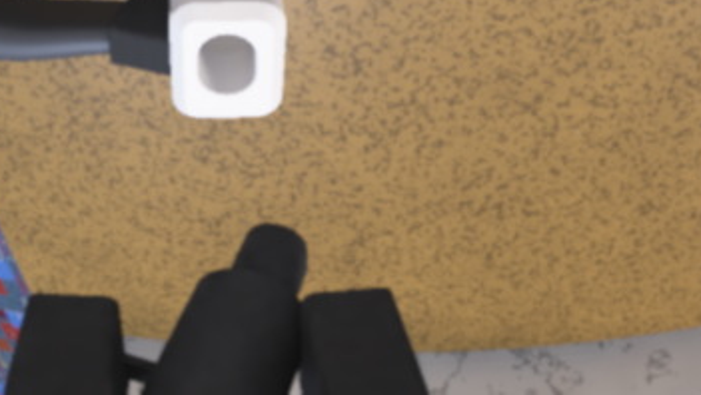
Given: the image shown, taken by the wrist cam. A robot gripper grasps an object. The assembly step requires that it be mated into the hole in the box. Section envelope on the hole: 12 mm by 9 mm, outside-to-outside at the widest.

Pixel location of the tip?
[277, 251]
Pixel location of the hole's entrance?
[226, 65]
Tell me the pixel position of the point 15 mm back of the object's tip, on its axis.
[238, 344]
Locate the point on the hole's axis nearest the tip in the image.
[237, 232]
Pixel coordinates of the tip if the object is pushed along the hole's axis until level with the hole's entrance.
[259, 86]
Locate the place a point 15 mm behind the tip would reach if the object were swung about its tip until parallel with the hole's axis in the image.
[290, 353]
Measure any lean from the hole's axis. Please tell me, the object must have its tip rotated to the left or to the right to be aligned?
To the left.
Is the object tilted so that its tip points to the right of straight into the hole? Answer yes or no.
yes
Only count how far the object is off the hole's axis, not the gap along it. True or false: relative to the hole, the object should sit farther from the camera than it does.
False
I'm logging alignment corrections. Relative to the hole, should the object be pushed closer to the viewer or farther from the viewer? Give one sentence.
It should be pushed closer to the viewer.
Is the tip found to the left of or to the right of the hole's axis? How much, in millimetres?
5 mm right
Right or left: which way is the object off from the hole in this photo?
It's off to the right.
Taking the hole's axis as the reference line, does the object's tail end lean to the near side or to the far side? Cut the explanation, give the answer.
Near side
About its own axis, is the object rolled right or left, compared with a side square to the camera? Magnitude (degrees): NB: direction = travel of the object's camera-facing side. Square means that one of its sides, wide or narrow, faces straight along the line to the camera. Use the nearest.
14 degrees left
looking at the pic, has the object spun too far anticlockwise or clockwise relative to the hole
anticlockwise
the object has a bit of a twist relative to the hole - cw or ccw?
ccw
